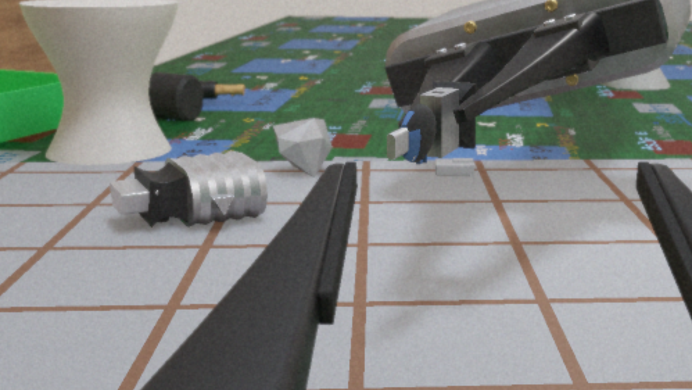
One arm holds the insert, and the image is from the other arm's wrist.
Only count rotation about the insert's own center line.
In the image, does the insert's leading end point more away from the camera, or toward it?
toward
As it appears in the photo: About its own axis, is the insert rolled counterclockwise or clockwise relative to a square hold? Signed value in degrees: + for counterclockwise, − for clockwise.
-17
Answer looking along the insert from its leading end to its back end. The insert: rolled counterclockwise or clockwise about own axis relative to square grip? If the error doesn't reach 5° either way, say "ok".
clockwise
